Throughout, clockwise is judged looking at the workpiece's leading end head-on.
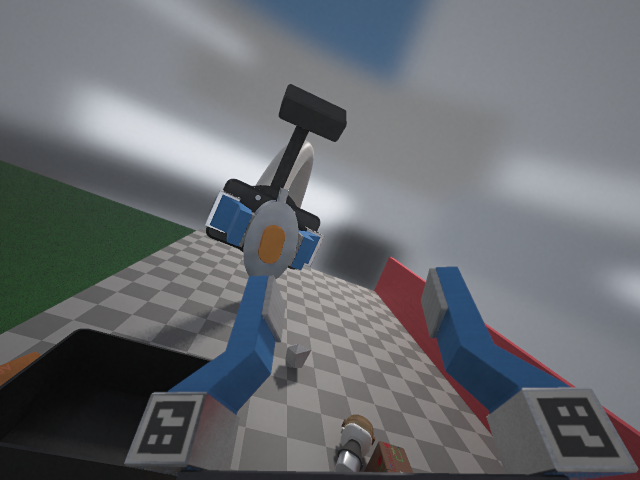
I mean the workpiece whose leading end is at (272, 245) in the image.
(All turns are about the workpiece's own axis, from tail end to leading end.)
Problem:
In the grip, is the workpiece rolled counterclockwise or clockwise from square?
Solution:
Counterclockwise
